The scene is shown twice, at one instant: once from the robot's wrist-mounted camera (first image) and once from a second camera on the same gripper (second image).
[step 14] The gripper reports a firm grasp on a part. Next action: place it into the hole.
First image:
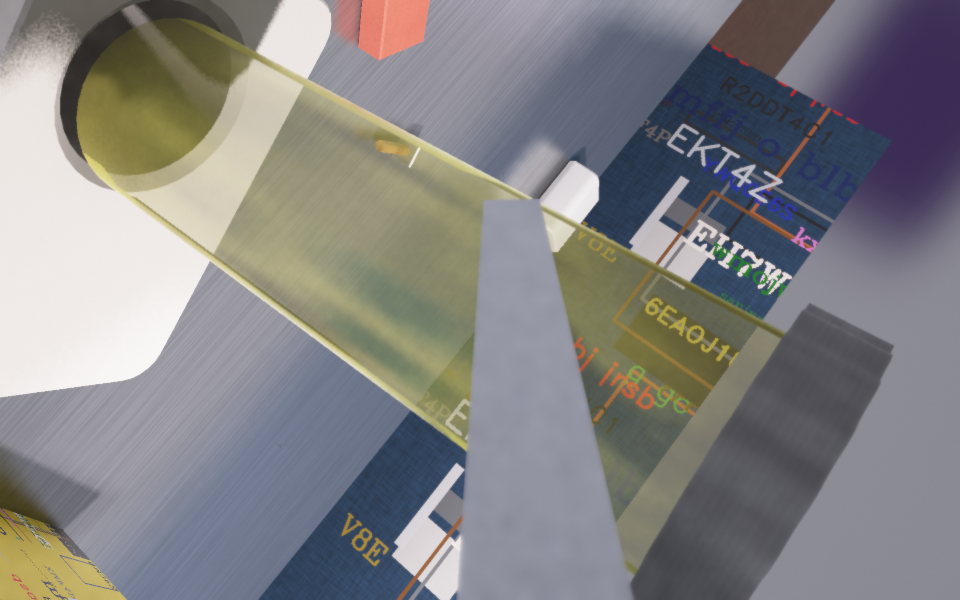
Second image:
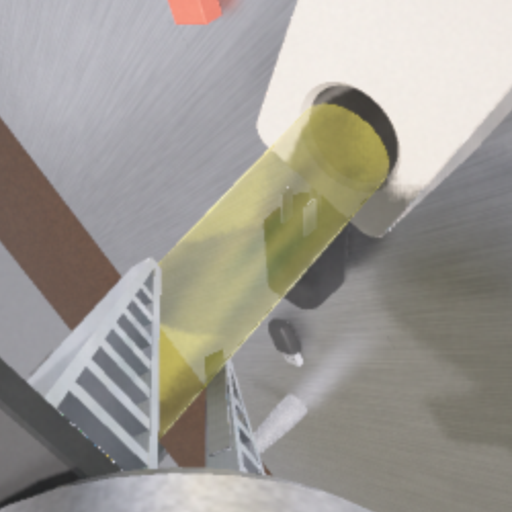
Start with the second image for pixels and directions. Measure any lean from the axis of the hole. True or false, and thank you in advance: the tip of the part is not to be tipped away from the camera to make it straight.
False
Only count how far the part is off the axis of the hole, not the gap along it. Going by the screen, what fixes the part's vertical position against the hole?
Bring it higher
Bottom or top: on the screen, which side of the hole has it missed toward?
bottom
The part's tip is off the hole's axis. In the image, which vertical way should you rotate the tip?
Down
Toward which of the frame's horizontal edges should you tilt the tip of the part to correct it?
Toward the bottom edge
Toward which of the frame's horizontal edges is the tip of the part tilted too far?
Toward the top edge
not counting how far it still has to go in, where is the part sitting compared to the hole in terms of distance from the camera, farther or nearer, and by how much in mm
nearer, 1 mm
